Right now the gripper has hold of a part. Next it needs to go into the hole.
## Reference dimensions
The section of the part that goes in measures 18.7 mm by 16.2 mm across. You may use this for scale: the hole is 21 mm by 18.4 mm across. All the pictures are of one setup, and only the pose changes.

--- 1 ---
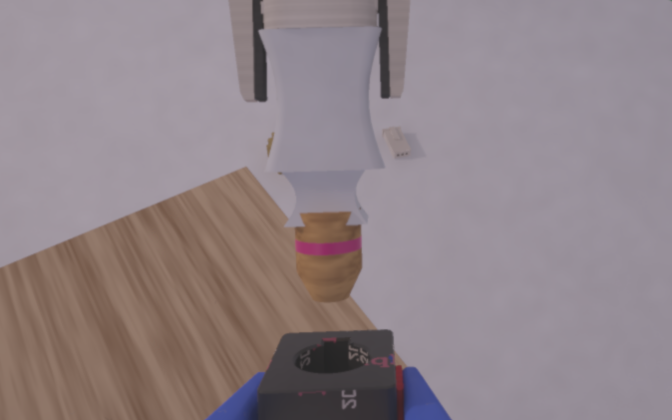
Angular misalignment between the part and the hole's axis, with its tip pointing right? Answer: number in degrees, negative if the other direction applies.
0
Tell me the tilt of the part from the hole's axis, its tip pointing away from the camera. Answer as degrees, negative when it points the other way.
0

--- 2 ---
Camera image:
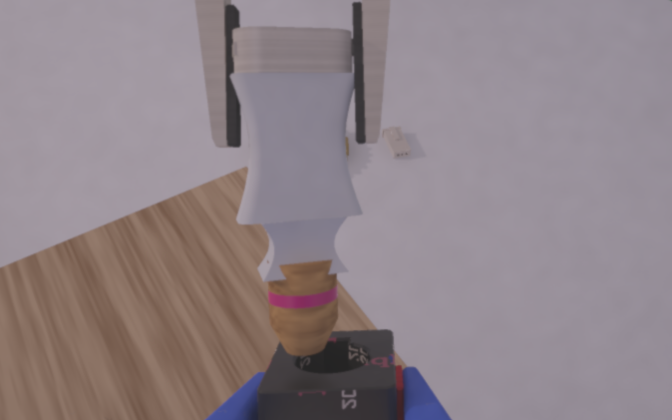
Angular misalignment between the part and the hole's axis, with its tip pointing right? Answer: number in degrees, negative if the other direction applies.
0
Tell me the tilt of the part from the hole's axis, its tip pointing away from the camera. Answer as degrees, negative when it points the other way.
0

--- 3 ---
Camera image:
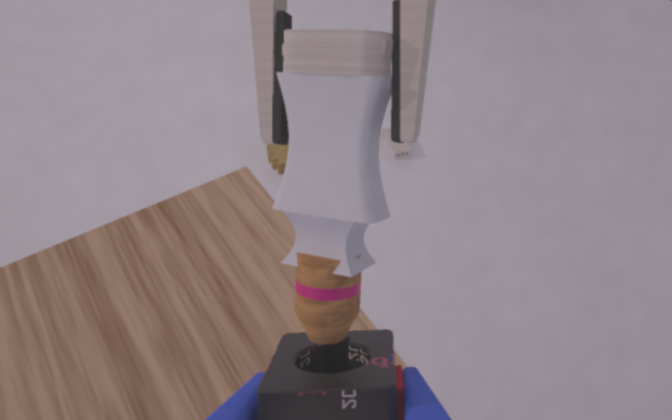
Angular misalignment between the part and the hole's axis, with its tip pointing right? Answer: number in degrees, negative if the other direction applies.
-4
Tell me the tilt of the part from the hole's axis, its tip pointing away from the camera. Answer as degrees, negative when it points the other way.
+4

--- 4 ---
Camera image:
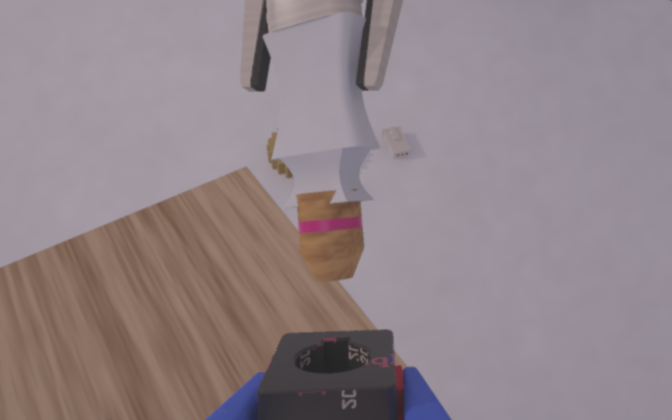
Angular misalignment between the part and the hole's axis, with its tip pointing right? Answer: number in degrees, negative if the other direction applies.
+2
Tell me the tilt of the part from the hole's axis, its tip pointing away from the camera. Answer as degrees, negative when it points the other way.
-9

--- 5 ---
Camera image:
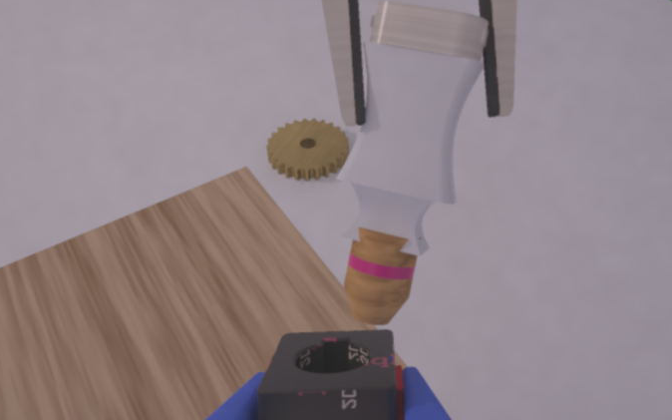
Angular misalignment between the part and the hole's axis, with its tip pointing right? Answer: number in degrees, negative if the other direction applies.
-13
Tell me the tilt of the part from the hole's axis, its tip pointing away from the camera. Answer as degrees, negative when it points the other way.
0
